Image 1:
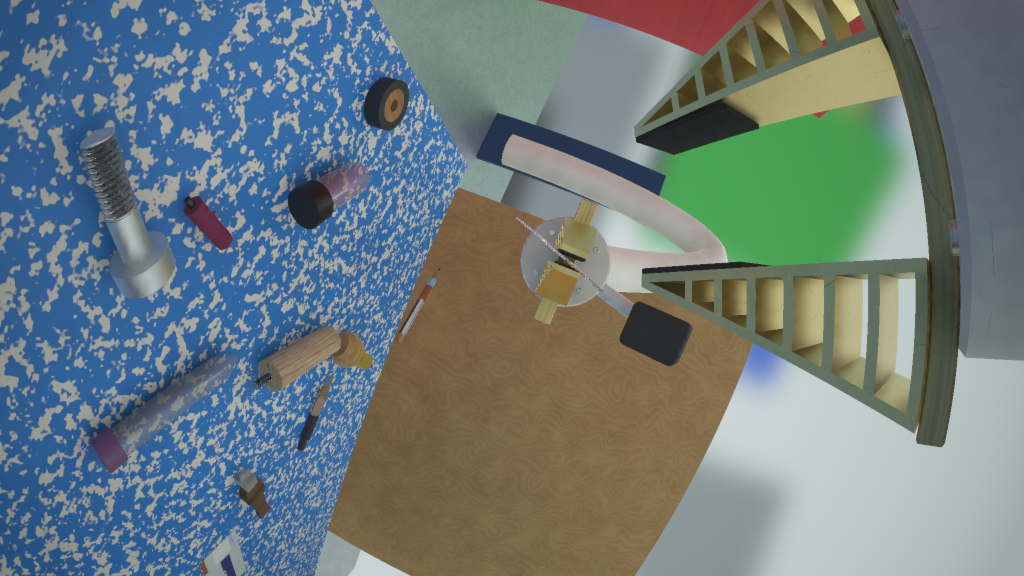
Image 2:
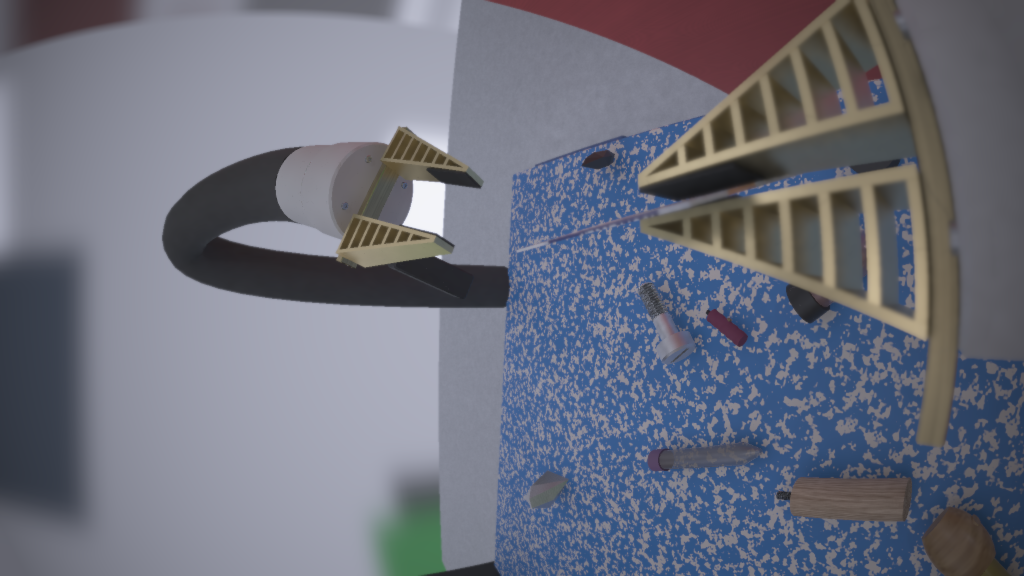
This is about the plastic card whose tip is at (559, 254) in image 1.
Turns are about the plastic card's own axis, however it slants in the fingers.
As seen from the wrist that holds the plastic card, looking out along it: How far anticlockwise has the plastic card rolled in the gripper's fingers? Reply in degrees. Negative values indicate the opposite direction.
19
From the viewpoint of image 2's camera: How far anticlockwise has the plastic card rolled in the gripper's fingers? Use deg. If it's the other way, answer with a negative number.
19
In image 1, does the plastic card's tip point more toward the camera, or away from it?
Toward
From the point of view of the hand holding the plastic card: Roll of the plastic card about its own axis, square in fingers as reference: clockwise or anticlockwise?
Anticlockwise
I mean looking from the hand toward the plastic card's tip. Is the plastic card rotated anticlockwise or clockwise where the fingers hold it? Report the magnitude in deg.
19 degrees anticlockwise
